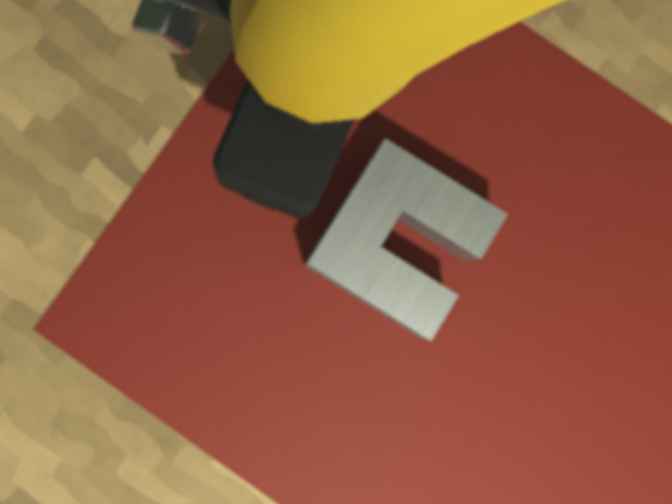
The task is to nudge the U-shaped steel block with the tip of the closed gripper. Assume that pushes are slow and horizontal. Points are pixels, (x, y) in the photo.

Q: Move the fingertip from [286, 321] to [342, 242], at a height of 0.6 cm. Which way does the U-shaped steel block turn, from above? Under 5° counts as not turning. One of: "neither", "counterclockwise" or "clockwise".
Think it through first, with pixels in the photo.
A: In the photo, it goes mostly up.
The center of mass is at [397, 237]. Projected to the push's height, it's at [393, 238].
The push's line passes left of the center of mass.
Pushing up, left of the center of mass, turns it clockwise.
Answer: clockwise
